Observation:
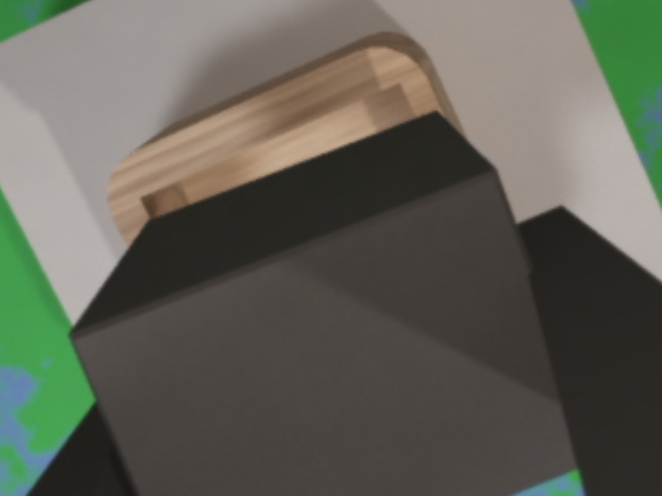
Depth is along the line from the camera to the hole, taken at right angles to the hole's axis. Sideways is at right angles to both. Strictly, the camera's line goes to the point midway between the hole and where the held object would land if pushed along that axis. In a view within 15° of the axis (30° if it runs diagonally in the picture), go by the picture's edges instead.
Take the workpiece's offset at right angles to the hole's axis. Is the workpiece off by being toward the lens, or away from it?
Toward the lens, 4 mm.
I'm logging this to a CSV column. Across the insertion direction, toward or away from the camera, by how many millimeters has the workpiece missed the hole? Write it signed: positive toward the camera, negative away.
4
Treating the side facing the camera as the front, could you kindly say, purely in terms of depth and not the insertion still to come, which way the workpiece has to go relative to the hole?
Toward the back
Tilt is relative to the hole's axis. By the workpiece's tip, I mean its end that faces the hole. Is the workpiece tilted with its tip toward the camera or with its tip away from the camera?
It's tilted 7° with its tip away from the camera.
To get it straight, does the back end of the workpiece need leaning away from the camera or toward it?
Away from the camera
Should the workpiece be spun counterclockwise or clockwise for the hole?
Counterclockwise
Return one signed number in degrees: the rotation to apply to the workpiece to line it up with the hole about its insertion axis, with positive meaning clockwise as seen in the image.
-4
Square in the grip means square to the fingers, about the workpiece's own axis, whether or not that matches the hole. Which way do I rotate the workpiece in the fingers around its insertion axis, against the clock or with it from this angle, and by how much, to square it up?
Against the clock, 4°
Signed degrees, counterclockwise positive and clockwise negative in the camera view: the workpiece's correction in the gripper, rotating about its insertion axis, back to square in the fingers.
4°
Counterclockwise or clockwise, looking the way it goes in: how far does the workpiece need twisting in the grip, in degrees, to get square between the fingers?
counterclockwise, 4 degrees
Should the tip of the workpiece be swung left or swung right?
It should be swung right.
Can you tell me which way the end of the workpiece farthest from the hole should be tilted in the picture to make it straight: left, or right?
Left
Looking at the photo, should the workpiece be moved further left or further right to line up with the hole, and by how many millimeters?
Further left, 5 mm
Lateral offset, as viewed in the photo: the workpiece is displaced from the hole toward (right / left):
Right
